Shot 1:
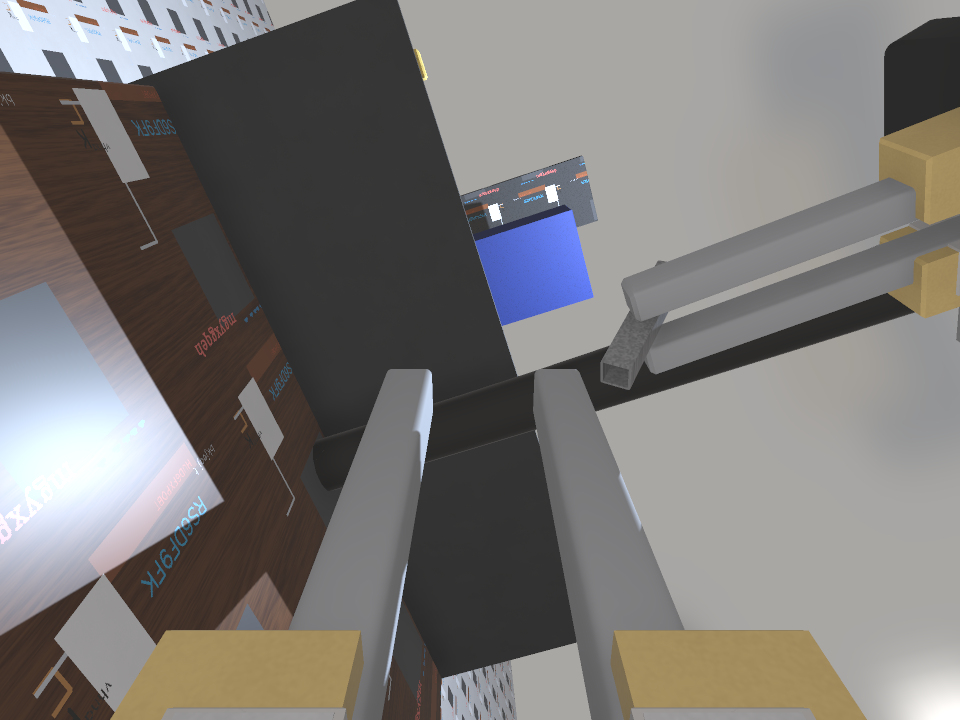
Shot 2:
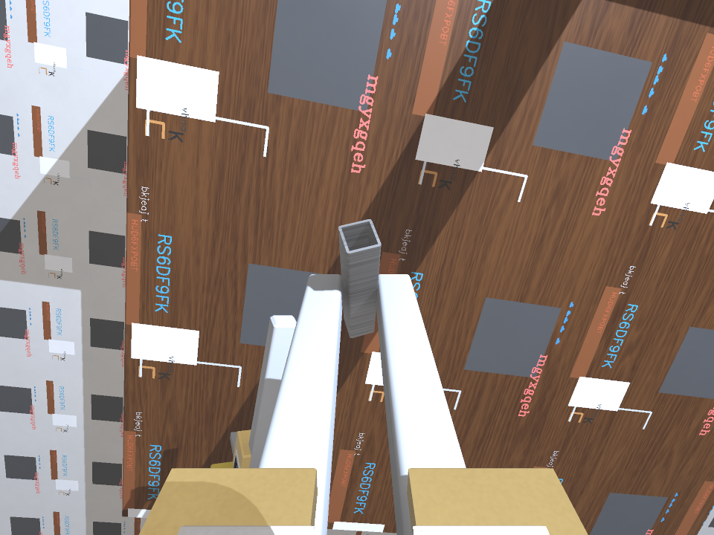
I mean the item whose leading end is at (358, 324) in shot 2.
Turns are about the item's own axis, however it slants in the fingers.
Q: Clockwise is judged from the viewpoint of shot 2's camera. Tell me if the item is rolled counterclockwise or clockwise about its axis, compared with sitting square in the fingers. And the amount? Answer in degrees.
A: Counterclockwise, 16.5°
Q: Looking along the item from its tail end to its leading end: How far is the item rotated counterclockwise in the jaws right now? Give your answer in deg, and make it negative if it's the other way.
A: +16.5
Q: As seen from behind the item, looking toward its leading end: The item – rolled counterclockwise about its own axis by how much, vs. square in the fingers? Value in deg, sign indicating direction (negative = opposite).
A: +16.5
